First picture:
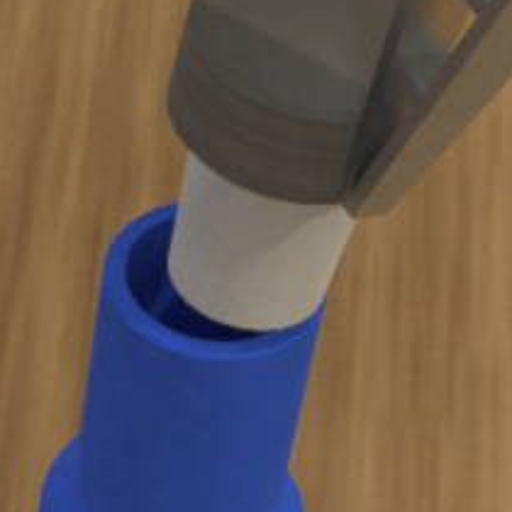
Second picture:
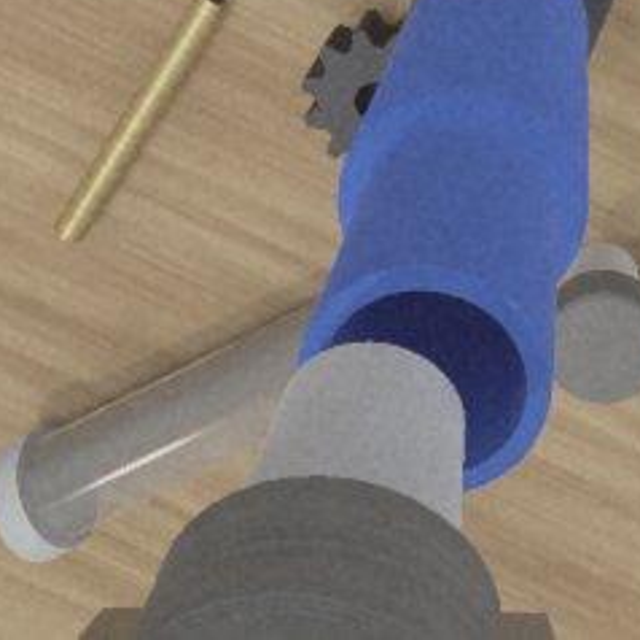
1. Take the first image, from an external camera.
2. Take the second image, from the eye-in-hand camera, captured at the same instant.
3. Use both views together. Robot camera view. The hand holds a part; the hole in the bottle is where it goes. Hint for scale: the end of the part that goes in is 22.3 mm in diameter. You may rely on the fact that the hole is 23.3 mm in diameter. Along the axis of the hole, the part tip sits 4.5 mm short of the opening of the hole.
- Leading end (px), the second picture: (372, 420)
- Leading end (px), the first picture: (246, 274)
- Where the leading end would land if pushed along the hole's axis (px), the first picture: (241, 300)
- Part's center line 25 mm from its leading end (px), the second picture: (329, 614)
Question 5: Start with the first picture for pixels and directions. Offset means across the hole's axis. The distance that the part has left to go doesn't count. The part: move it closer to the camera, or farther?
Farther
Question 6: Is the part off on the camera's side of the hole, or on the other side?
the camera's side
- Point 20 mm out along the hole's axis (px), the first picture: (236, 158)
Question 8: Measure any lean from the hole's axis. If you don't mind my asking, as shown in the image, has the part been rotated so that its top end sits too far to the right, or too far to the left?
Its top end sits 5° too far to the right.
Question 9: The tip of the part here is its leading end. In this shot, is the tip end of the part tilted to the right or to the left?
It's tilted to the left.
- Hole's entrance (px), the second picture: (423, 385)
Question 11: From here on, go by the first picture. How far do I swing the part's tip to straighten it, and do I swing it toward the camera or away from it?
3°, away from the camera
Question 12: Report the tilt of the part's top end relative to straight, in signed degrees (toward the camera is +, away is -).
-3°
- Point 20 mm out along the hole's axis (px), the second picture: (397, 506)
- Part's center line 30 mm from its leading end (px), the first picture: (303, 86)
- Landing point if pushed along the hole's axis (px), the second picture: (379, 396)
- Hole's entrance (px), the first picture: (215, 275)
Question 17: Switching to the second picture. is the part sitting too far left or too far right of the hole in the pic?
too far left
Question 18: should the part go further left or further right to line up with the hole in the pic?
further right
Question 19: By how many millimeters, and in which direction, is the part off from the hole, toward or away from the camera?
2.6 mm away from the camera
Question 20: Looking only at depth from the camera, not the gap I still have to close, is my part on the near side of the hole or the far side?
It's on the far side.
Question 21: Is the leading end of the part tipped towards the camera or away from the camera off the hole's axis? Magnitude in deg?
Towards, 5°
